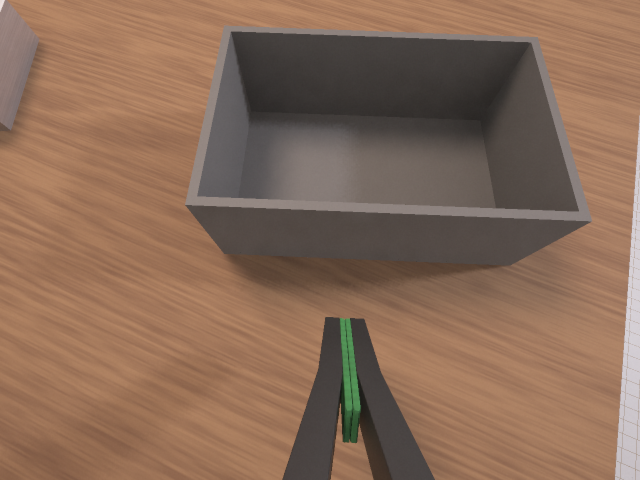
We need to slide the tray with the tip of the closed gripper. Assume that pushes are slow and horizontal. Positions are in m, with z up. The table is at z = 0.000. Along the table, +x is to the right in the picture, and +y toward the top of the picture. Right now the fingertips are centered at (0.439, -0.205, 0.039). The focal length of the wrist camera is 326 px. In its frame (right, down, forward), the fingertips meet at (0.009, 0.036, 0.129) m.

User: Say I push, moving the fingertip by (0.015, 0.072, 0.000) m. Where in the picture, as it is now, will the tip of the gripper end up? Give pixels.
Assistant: (372, 175)

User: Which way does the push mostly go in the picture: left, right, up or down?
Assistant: up

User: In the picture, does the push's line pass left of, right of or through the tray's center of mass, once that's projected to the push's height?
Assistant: Through it

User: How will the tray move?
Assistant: It slides along with almost no turn.
